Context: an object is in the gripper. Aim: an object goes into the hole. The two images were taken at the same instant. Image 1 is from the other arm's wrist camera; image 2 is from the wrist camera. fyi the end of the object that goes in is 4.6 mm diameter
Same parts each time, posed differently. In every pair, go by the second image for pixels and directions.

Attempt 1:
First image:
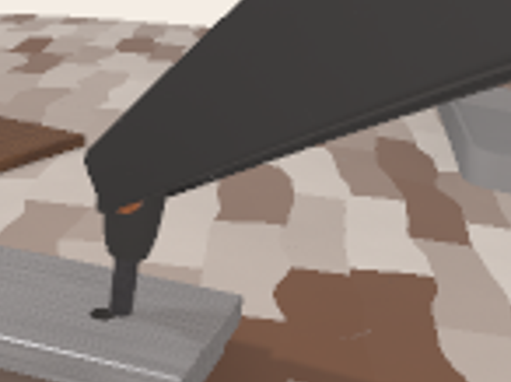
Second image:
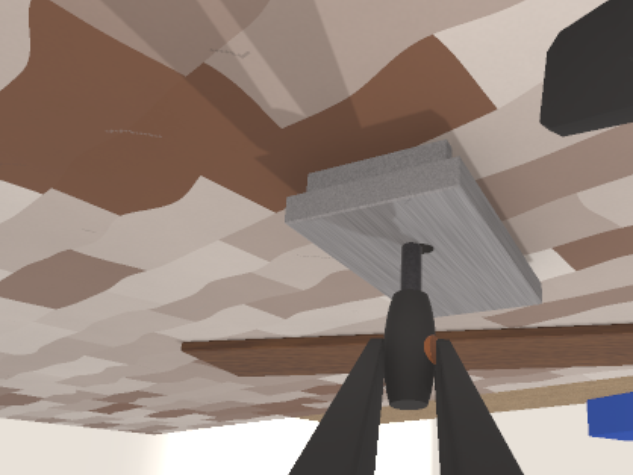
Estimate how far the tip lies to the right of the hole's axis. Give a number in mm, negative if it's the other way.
-2

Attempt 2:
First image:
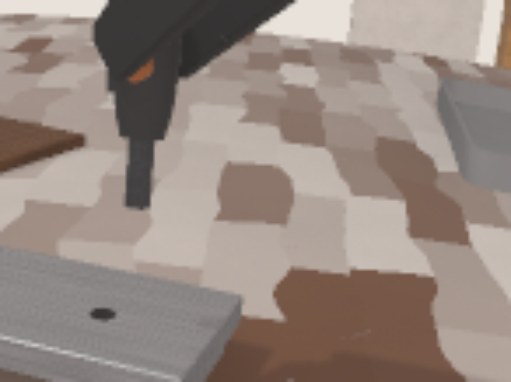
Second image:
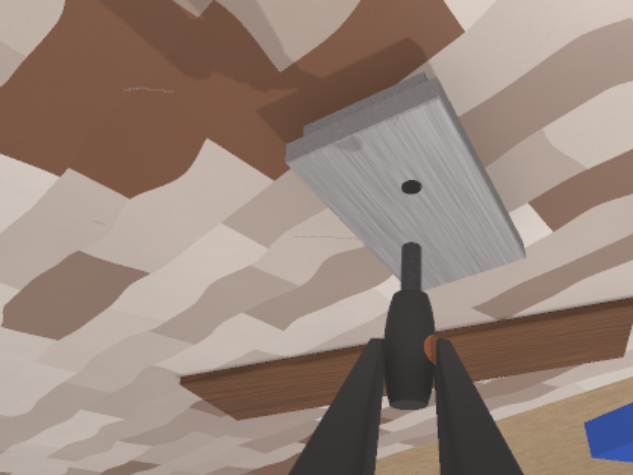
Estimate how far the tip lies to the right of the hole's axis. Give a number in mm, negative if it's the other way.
-1

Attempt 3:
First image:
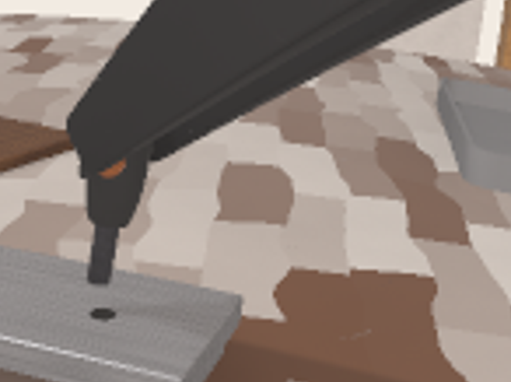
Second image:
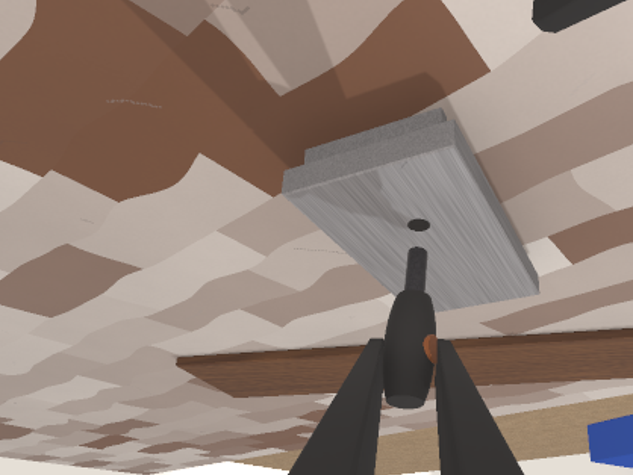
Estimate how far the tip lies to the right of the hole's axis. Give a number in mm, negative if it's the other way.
0

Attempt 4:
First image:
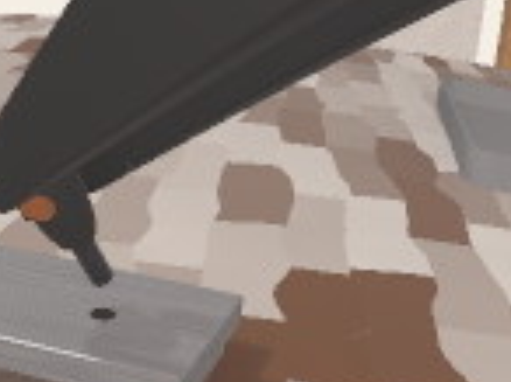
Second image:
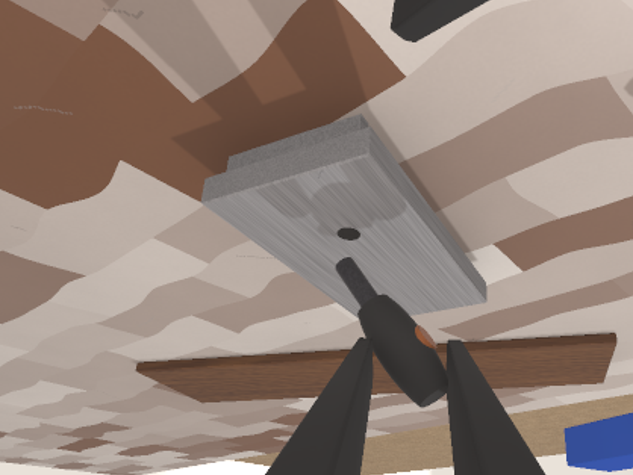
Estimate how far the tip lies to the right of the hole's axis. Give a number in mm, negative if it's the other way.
-1

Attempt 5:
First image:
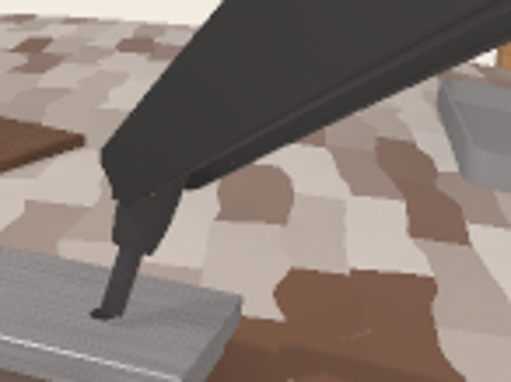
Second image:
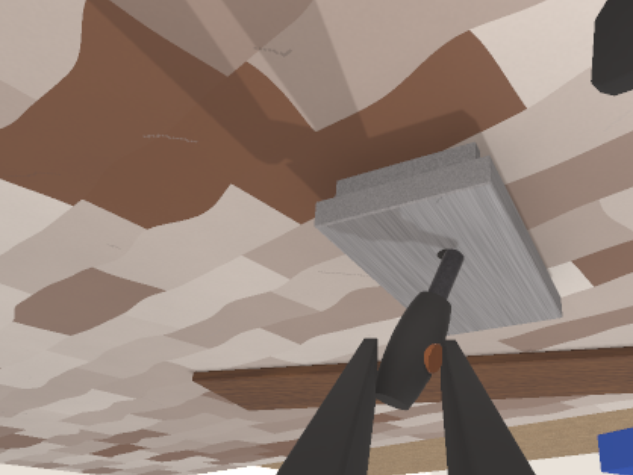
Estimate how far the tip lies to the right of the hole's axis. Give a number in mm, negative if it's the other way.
2

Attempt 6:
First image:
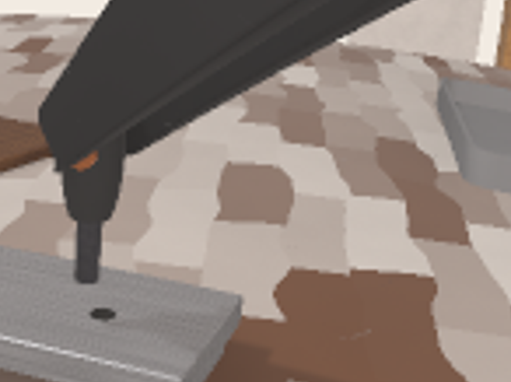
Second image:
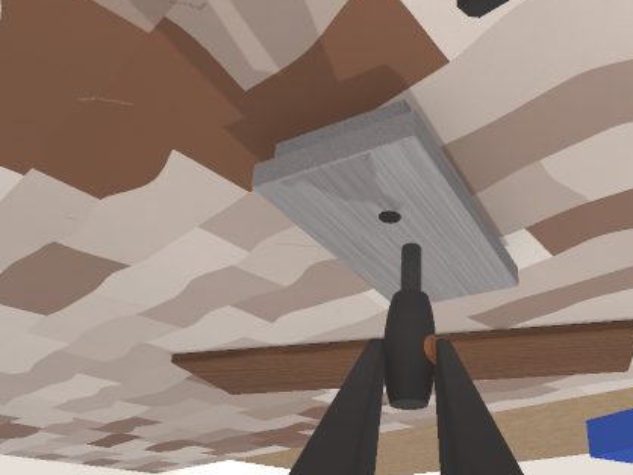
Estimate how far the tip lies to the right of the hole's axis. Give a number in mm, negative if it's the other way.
5
